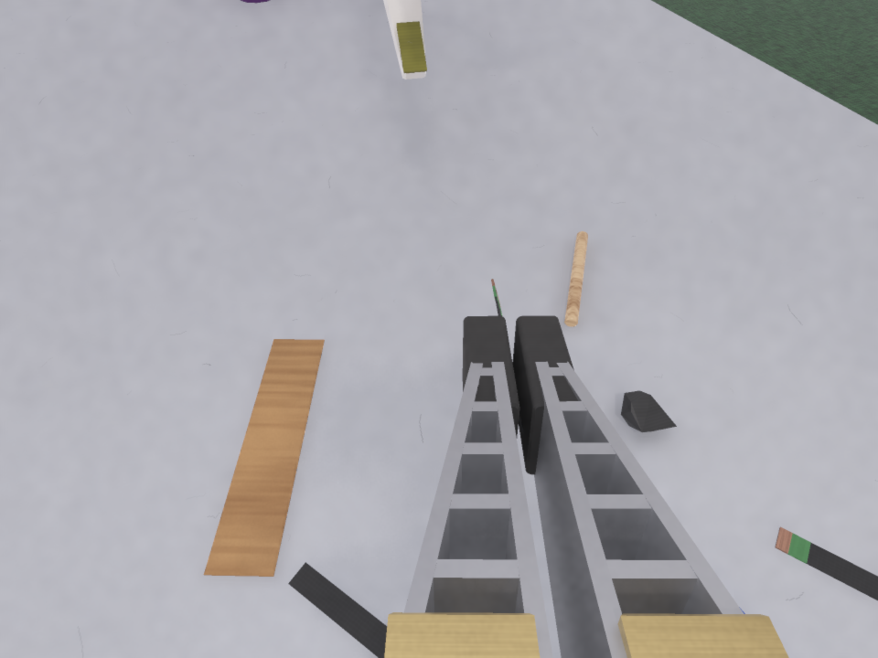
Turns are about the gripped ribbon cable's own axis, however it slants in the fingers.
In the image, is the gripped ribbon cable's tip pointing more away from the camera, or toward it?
away
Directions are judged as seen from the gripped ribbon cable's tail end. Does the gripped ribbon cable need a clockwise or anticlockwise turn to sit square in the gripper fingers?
clockwise
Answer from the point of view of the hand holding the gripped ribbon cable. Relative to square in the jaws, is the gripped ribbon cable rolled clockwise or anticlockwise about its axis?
anticlockwise
